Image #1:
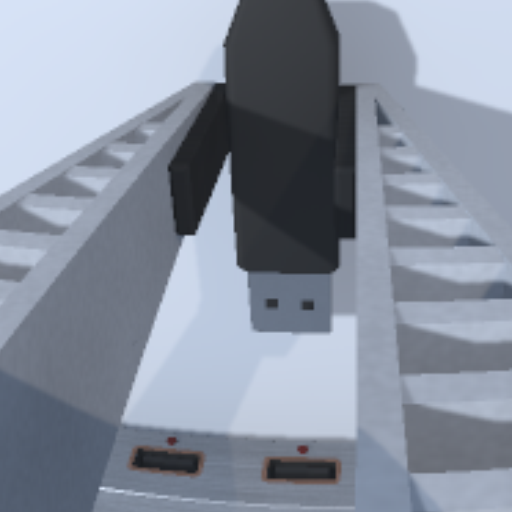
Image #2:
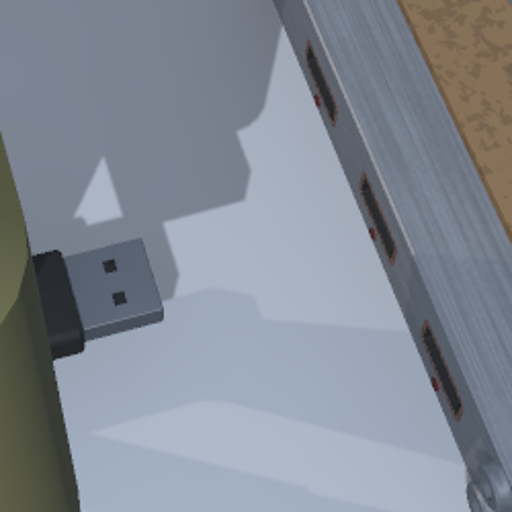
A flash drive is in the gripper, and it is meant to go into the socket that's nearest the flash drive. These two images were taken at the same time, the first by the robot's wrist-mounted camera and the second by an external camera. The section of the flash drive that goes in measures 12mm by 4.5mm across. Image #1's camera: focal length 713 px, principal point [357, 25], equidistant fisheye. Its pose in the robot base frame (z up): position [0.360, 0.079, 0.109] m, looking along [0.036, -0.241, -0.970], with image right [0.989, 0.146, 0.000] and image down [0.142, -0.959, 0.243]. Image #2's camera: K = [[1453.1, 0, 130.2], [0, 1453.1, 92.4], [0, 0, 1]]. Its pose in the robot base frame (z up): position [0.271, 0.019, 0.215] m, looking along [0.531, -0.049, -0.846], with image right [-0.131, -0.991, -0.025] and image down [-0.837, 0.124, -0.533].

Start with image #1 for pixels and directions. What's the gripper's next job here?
It's lined up and straight, so push it straight in.
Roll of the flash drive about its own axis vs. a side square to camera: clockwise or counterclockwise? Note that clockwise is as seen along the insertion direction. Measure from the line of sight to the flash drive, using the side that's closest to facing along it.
Clockwise
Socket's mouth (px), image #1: [301, 470]
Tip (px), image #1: [292, 324]
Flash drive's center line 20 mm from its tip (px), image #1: [287, 213]
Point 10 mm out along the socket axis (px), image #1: [298, 434]
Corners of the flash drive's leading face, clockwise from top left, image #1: [255, 314], [331, 316], [330, 334], [251, 332]
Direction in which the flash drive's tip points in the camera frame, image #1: [-0.01, 0.97, 0.25]
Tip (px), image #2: [152, 279]
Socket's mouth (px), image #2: [377, 218]
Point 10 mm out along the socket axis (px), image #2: [314, 235]
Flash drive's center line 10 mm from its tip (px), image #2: [86, 296]
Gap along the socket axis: 35.0 mm
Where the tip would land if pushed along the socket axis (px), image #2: [377, 218]
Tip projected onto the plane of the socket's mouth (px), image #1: [301, 470]
